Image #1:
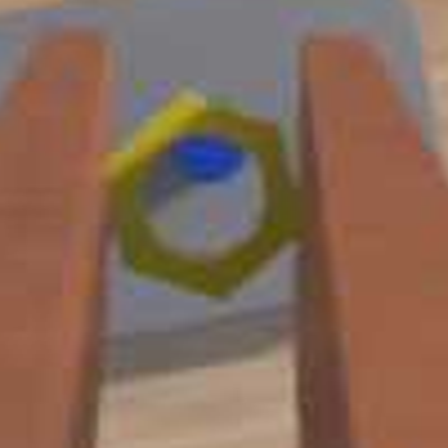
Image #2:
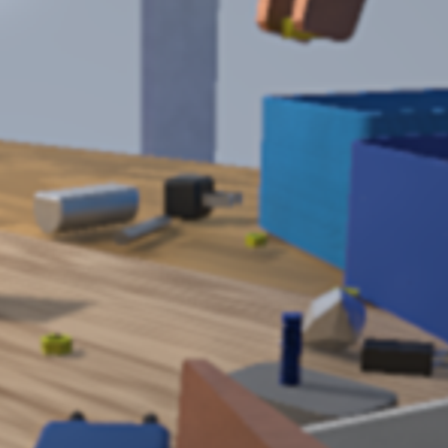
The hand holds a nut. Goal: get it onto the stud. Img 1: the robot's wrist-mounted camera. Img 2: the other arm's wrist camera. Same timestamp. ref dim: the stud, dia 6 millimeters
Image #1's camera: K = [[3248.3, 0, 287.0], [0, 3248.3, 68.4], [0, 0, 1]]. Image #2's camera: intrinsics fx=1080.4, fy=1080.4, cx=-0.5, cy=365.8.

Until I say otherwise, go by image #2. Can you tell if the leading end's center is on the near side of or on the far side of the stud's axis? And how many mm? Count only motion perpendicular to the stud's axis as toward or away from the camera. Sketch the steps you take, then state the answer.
Leading end at [305, 39], stud at [292, 314]
Gap along the axis ≈ 70.4 mm
Pushed straight on, it lands at [292, 314]
Its miss has a component of 0.5 px to the near side
Scale that way ≈ 0.95 px/mm
Offset = 0.5 / 0.95 = 0.5 mm
=> 0.5 mm to the near side
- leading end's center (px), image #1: [202, 192]
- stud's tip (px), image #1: [209, 145]
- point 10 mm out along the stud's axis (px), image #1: [209, 151]
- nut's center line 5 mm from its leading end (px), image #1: [202, 197]
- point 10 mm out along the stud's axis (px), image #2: [294, 277]
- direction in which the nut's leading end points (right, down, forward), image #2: [0.04, 0.95, 0.30]
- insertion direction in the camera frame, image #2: [0.04, 0.95, 0.30]
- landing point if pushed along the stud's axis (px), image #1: [204, 140]
